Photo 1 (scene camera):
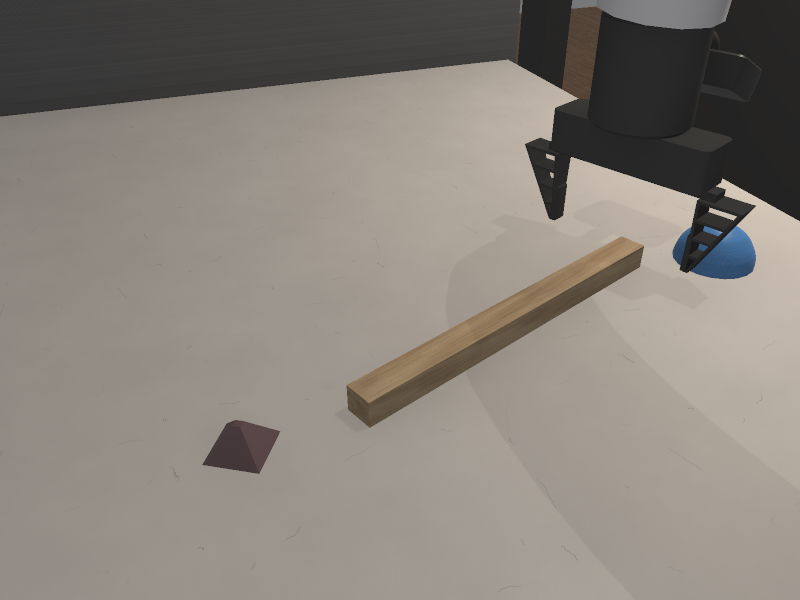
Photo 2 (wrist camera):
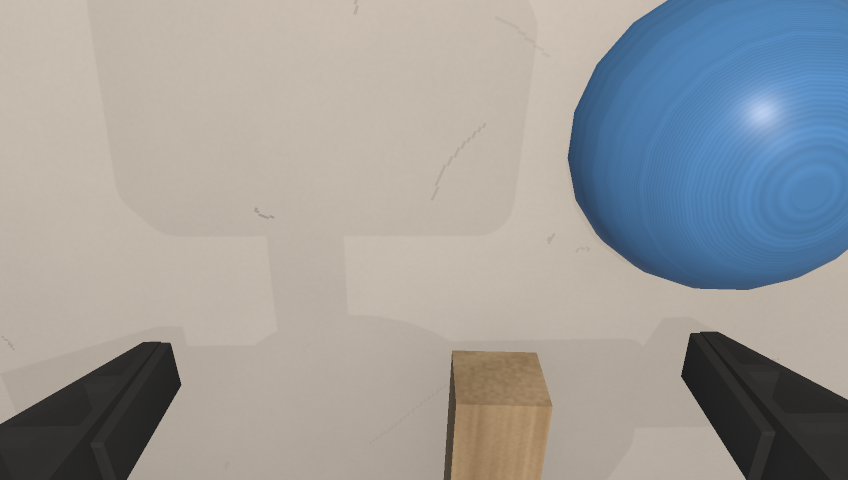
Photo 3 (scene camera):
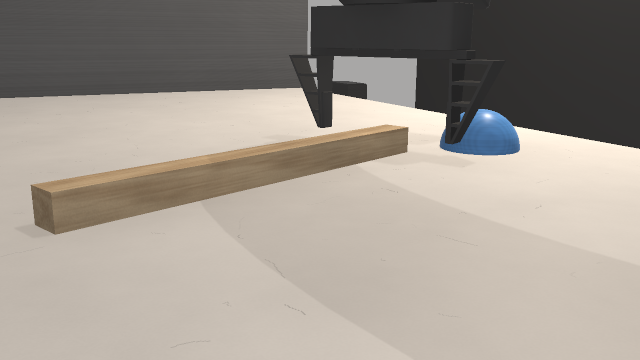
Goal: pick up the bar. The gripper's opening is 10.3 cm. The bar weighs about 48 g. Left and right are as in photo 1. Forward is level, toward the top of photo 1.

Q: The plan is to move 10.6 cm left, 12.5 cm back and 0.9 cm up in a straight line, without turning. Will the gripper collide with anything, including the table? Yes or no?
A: No
